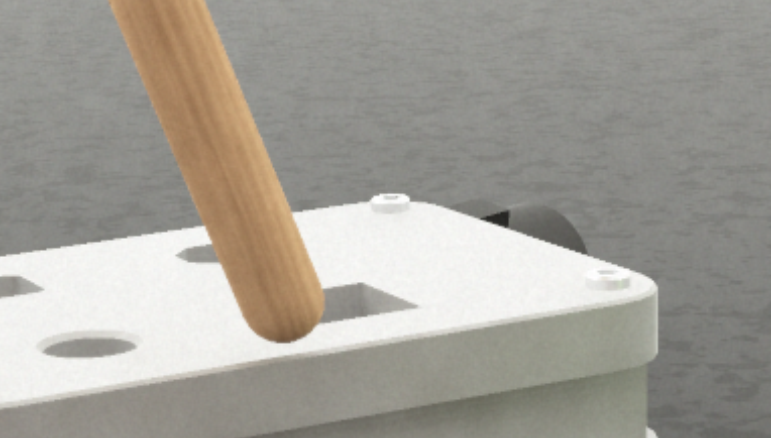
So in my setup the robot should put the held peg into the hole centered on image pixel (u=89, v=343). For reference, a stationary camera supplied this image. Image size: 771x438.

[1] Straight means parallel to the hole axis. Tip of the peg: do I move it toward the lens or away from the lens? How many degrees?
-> Toward the lens, 9°

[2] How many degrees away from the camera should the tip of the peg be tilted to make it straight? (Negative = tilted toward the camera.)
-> -9°

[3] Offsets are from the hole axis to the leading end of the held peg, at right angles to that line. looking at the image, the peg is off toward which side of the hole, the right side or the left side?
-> the right side

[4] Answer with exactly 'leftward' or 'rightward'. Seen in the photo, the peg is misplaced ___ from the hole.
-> rightward

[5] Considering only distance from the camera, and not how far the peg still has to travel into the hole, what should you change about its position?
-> Move it farther from the camera

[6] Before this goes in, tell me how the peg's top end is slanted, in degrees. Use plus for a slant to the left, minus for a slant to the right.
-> +19°

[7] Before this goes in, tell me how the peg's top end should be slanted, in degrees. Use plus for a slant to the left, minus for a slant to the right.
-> -19°
